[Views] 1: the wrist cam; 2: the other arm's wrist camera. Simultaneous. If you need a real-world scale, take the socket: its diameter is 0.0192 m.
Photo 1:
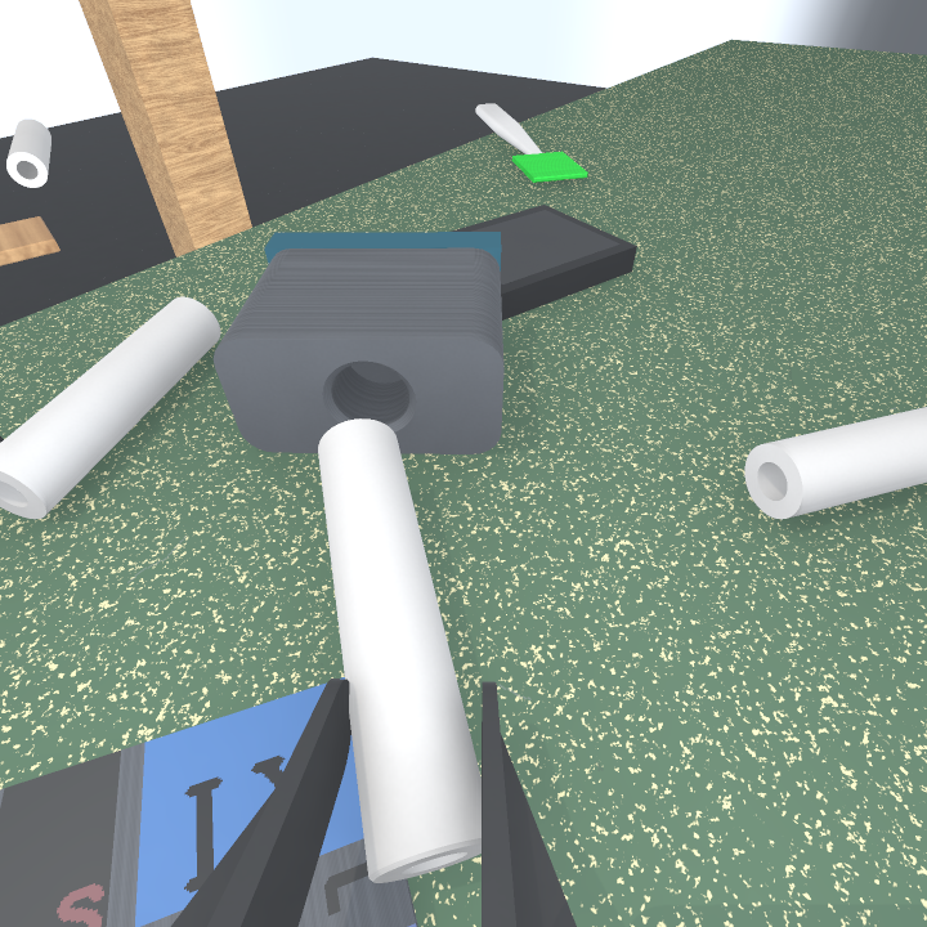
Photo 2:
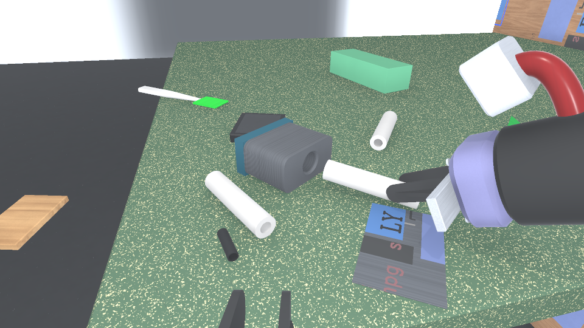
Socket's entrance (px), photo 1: (369, 400)
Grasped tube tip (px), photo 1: (358, 447)
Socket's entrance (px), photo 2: (310, 162)
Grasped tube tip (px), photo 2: (326, 169)
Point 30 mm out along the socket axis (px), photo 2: (339, 174)
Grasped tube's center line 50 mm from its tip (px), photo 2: (384, 187)
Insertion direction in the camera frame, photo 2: [-0.76, -0.33, 0.56]
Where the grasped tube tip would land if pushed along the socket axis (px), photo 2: (310, 162)
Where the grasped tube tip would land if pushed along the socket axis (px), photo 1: (369, 400)
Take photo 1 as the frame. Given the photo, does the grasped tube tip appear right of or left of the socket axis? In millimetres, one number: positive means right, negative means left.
0.0
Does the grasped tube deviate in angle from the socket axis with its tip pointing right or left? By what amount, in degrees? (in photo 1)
Left, 17°
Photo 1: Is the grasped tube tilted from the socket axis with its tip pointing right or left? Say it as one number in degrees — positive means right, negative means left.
-17
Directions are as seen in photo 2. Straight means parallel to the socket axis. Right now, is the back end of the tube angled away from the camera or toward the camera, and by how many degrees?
Away from the camera, 16 degrees
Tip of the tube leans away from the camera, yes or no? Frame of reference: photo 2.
No
